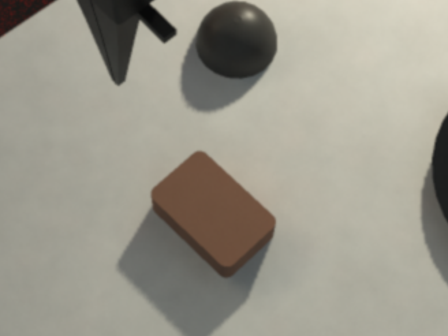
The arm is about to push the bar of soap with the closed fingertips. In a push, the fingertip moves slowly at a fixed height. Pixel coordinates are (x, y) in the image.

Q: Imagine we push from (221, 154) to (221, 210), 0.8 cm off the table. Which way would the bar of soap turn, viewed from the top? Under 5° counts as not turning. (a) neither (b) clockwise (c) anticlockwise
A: a
